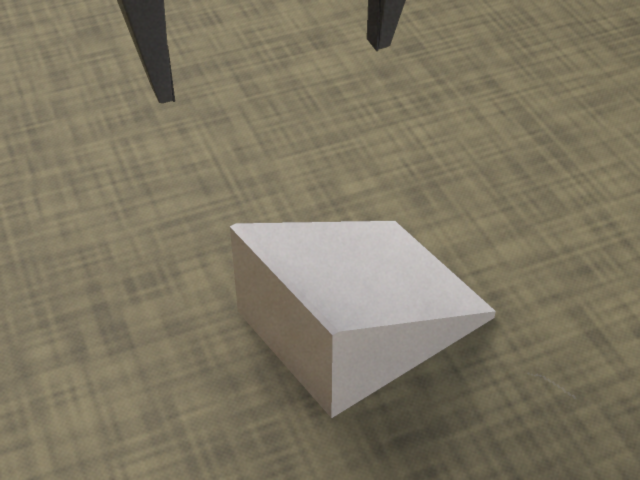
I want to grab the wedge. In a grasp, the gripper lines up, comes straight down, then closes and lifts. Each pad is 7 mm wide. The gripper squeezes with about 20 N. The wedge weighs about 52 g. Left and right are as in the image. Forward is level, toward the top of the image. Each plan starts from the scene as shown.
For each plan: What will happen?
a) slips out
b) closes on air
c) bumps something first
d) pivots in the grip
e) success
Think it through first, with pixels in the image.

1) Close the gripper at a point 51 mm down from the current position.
Open fingertips: (190, 232) and (365, 182)
Their height above the table: 20 mm
Way in: clear.
Between the pads: nothing. They close 8 mm to the side of it.
Answer: b

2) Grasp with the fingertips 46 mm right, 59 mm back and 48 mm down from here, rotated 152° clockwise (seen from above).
Open fingertips: (386, 430) and (508, 293)
Their height above the table: 23 mm
Way in: clear.
Between the pads: nothing. They close 13 mm to the side of it.
Answer: b
